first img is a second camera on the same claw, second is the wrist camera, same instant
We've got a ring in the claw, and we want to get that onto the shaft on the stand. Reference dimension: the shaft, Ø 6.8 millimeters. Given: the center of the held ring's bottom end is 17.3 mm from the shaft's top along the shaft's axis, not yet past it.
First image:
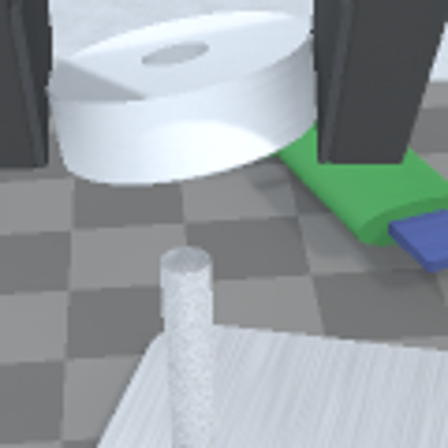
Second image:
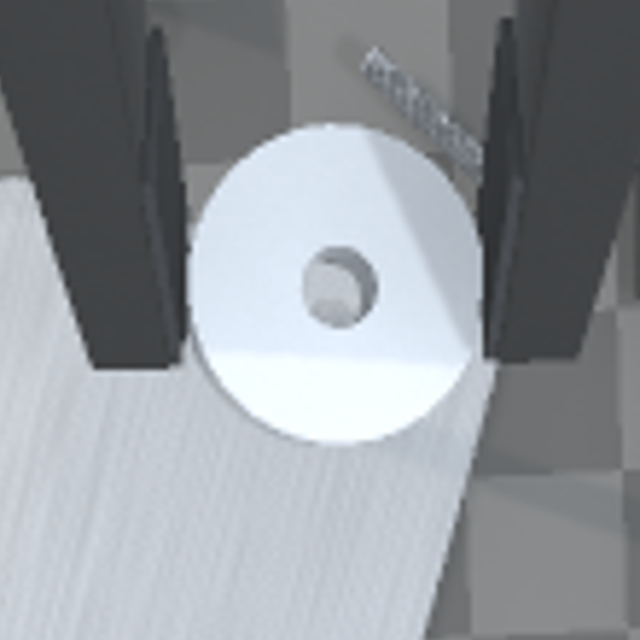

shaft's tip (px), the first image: [185, 260]
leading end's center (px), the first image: [189, 133]
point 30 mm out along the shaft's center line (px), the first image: [174, 35]
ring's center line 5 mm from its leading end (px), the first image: [182, 93]
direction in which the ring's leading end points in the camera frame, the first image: [0.20, 0.80, 0.57]
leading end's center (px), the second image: [324, 299]
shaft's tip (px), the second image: [330, 325]
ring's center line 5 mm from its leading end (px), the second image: [331, 293]
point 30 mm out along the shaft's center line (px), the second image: [339, 257]
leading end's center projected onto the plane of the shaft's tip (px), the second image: [320, 335]
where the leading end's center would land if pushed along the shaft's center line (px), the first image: [194, 255]
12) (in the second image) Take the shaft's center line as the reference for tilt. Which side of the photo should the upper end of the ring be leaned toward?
The left.
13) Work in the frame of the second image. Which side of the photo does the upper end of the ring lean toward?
The right.
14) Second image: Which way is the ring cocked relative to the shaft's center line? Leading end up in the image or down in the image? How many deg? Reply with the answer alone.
up, 7°
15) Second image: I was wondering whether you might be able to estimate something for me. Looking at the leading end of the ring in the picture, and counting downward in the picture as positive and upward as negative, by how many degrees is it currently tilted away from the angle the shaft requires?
-7°
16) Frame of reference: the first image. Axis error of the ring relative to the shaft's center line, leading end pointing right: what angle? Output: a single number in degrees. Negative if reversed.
8
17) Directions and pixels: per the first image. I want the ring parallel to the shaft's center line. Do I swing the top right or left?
right
